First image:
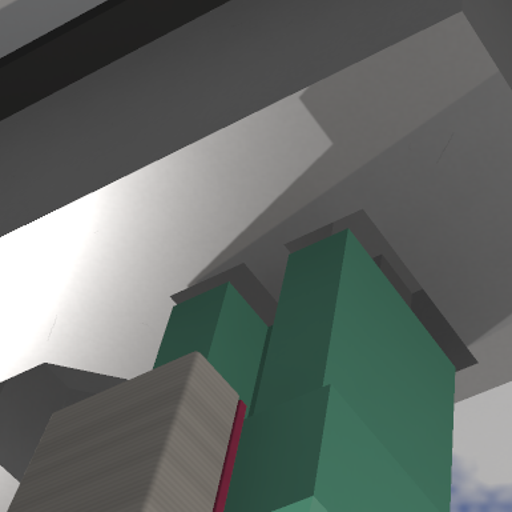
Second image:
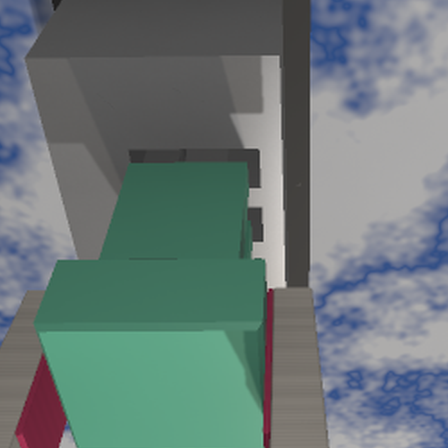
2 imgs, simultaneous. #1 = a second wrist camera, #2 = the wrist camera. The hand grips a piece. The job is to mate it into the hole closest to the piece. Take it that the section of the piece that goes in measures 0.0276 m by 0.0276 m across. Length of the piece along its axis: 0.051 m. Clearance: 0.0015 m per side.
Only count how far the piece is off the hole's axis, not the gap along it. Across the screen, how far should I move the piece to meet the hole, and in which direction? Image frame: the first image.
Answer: 1.2 mm to the right
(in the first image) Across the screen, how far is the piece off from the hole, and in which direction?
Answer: 1.2 mm to the left
